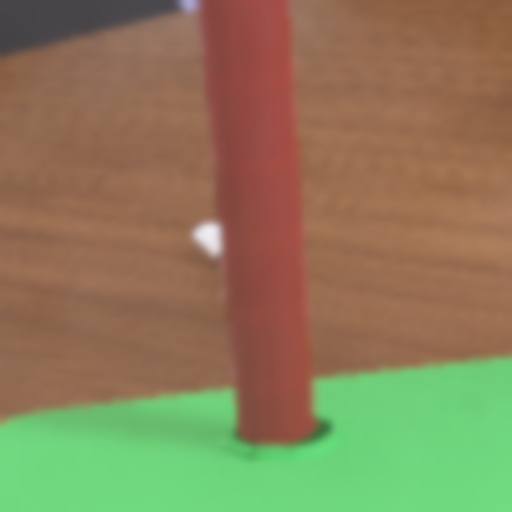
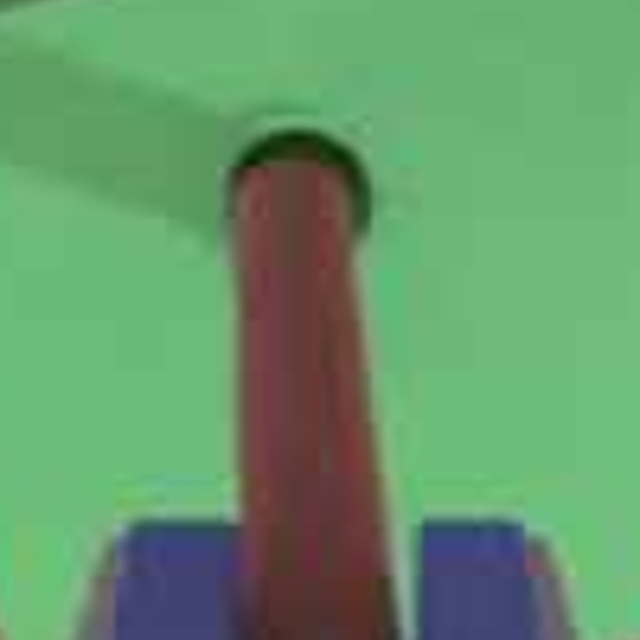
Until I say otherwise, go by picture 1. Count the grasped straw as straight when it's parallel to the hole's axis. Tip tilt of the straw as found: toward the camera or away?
As found, the tip is tilted 10.6° away from the camera.
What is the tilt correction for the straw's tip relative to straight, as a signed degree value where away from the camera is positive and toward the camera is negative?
-10.6°
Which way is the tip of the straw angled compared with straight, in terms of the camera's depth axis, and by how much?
Away from the camera, 10.6°
